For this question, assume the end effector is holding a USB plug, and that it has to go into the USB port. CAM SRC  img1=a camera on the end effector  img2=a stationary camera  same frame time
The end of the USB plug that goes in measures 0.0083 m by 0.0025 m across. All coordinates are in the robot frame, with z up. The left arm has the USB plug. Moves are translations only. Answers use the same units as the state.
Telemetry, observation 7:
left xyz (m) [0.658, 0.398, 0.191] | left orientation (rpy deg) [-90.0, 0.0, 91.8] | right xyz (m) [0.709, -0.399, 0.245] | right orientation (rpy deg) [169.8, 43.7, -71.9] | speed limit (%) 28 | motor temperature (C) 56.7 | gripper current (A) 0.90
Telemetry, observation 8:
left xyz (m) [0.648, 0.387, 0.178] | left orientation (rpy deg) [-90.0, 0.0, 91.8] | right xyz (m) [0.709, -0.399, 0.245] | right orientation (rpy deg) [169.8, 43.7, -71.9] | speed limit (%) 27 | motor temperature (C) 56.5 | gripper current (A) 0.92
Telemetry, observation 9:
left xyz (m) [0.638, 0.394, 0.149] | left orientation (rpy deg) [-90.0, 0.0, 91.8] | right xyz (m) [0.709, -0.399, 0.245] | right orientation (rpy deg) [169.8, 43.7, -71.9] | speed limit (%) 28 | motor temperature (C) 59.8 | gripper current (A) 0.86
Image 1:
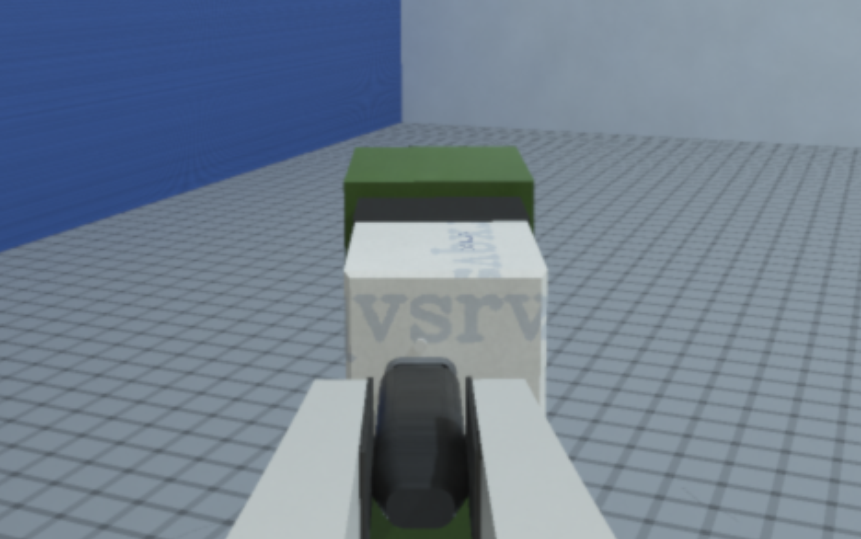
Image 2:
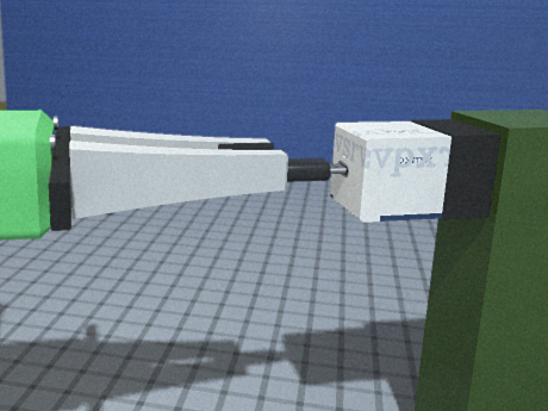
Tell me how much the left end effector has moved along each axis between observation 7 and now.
[-0.020, -0.004, -0.042]
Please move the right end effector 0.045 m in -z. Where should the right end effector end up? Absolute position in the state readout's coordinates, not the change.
[0.709, -0.399, 0.200]
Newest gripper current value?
0.86 A
